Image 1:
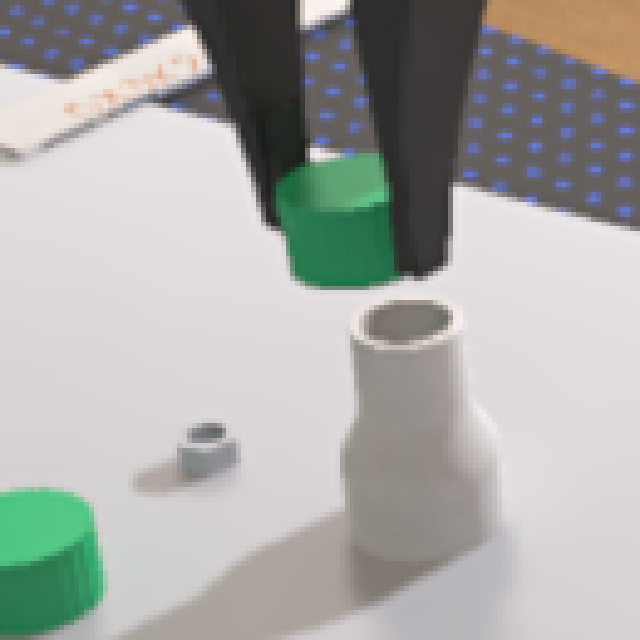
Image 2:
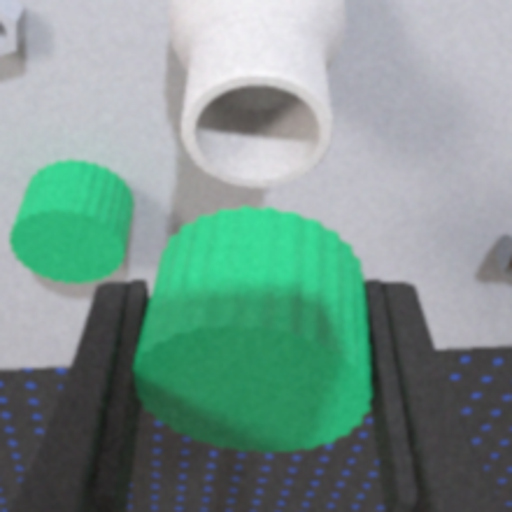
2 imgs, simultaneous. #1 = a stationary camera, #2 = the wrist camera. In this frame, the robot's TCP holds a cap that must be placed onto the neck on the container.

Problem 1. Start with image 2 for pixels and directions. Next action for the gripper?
Swing the cap's rear end 5 degrees to the right, pivoting on its leading end. Move the cap 0.0103 m toward the viewer. Then push it straight on.
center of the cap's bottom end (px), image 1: (363, 260)
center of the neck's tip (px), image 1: (405, 321)
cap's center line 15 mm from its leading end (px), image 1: (351, 193)
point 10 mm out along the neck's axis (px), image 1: (401, 279)
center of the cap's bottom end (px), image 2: (261, 278)
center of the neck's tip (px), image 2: (257, 135)
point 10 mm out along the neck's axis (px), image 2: (257, 180)
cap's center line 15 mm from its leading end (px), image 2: (252, 374)
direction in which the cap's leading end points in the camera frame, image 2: [0.08, -0.62, 0.78]
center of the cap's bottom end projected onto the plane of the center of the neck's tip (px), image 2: (260, 182)
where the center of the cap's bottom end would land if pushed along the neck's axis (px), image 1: (373, 342)
